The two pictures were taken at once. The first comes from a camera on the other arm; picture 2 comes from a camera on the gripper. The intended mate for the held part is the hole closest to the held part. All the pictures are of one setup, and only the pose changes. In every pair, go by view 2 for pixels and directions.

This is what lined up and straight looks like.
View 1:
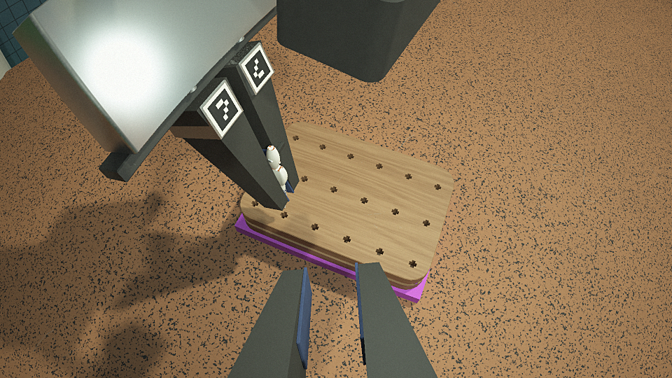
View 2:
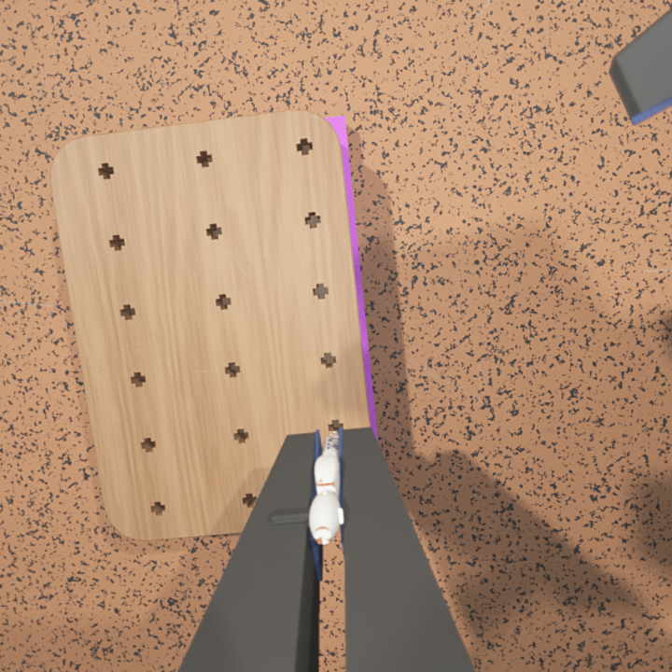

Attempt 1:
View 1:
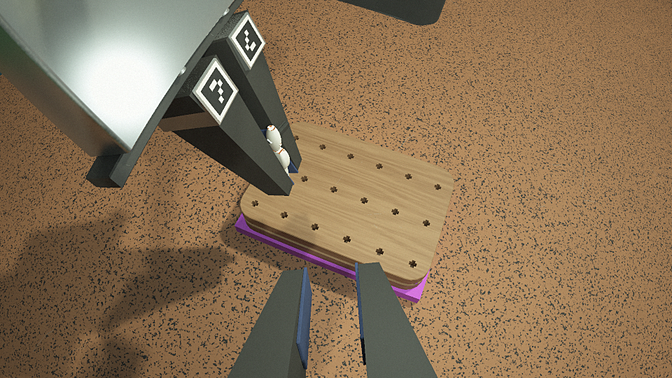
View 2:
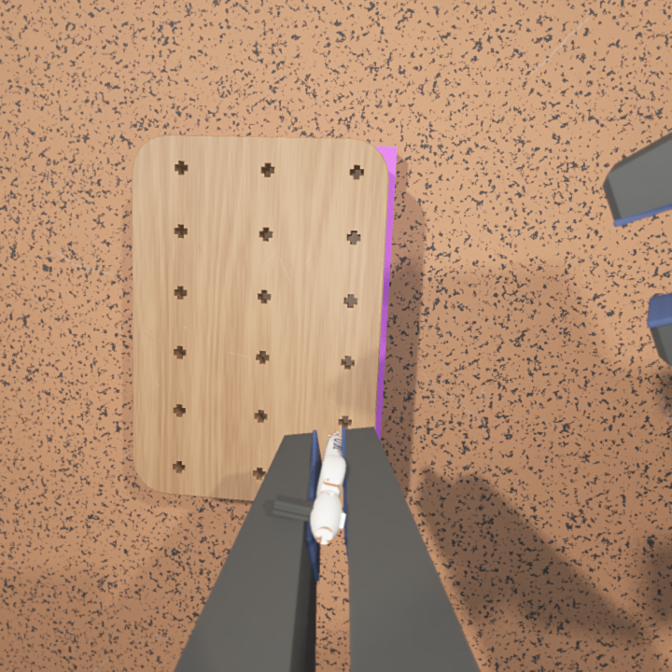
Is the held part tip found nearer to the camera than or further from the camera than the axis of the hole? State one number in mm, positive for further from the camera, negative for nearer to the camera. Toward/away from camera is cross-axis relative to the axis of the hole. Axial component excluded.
-3.6
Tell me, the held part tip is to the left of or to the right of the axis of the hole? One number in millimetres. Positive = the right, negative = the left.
-1.5
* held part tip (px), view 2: [335, 437]
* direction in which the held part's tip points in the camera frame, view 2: [0.04, -0.11, 0.99]

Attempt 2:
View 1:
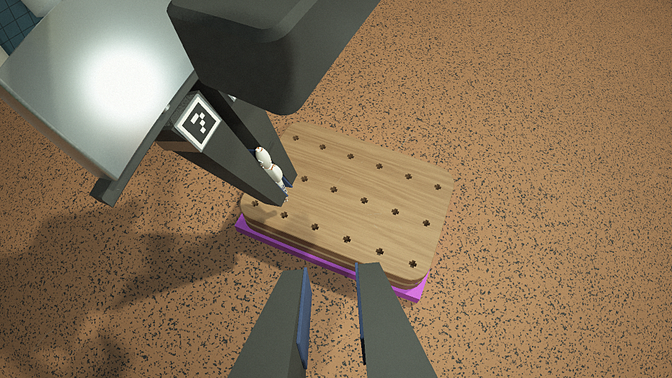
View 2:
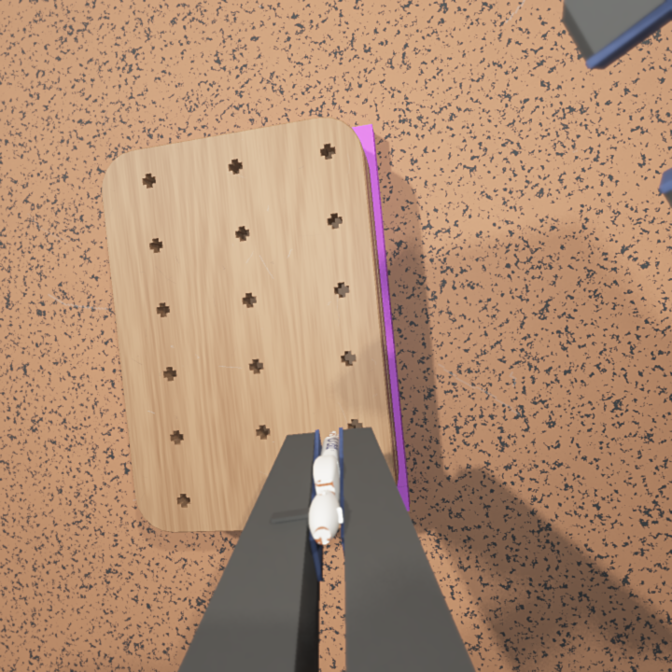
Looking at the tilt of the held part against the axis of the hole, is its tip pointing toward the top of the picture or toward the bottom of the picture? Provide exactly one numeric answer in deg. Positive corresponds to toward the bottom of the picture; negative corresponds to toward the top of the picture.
-4
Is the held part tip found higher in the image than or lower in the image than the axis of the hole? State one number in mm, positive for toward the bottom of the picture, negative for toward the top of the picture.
1.1
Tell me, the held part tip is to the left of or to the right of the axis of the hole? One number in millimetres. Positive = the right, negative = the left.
-4.5
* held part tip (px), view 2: [334, 437]
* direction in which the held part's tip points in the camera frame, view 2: [0.04, -0.11, 0.99]
